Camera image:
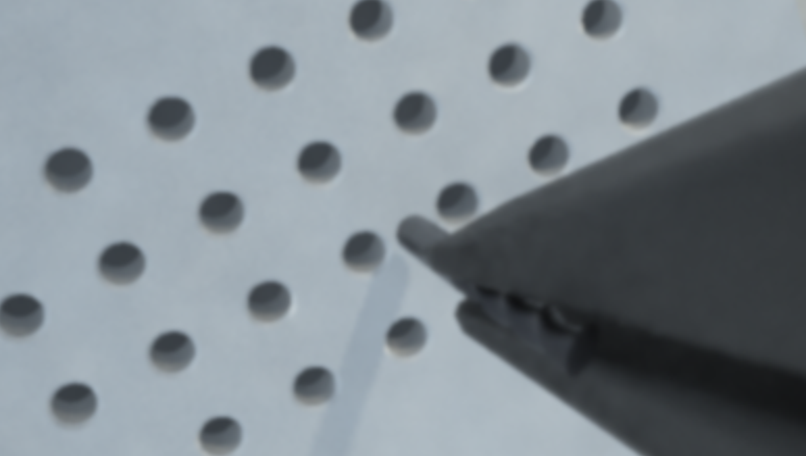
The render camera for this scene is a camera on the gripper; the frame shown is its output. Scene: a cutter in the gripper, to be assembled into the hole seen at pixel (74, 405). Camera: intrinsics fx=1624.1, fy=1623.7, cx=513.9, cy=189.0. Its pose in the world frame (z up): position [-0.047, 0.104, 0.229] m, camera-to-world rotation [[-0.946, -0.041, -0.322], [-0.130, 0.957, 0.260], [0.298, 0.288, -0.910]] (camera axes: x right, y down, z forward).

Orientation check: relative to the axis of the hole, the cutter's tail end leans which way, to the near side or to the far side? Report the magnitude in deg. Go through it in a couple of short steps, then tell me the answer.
Leading end at (414, 233)
50 mm back along its center line: (532, 315)
If it were straight, that would be at (568, 432)
The difference has a component of 115.8 px to the near side
At about 11.42 px/mm, that's 115.8 / 11.42 = 10.1 mm
Its tail end leans asin(10.1 / 50) = 12° that way, so its leading end points to the far side
=> near side, 12°
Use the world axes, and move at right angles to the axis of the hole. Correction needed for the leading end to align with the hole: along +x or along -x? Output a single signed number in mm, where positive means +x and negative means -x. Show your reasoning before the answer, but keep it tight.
Move right ≈ -39.4 mm, along [-0.90, -0.43, 0.00]
Move to the far side ≈ 4.9 mm, along [-0.43, 0.90, 0.00]
x: -39.4 × -0.9 + 4.9 × -0.43 = 33.4 mm
=> 33.4
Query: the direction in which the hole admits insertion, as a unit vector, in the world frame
[0.00, 0.00, -1.00]
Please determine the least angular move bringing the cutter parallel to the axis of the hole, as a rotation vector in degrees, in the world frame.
[-11, -5, 0]
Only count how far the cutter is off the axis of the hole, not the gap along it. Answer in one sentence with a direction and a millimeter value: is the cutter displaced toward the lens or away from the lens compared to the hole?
It is displaced 4.9 mm toward the lens.
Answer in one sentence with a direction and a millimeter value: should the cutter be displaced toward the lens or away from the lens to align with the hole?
It should be displaced 4.9 mm away from the lens.
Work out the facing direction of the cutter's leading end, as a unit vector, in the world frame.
[-0.08, 0.19, -0.98]
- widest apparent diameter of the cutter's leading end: 31 px
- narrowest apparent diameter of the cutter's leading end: 30 px
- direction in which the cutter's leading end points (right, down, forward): [-0.24, -0.10, 0.97]
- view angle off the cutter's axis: 13°
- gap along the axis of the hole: 3.3 mm
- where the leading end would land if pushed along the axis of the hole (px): (406, 223)
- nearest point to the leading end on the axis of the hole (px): (76, 418)
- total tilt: 12°
